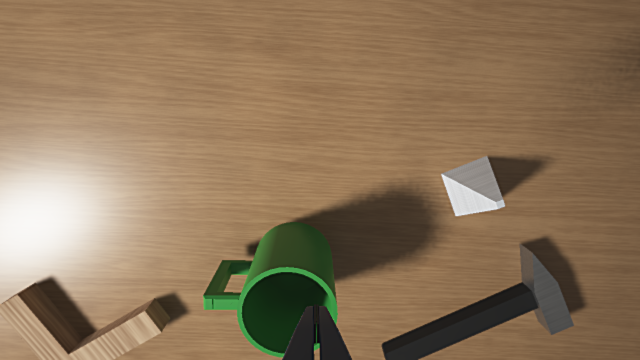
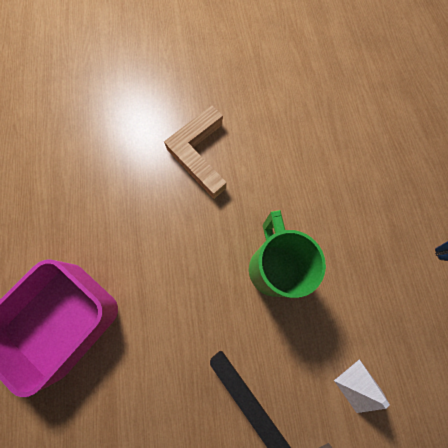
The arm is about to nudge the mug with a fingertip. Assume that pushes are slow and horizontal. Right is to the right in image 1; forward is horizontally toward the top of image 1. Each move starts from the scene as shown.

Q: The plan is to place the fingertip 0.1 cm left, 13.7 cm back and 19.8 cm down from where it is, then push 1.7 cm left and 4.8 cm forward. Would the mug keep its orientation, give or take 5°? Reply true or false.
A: true

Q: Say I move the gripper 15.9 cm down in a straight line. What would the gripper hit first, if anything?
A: Nothing
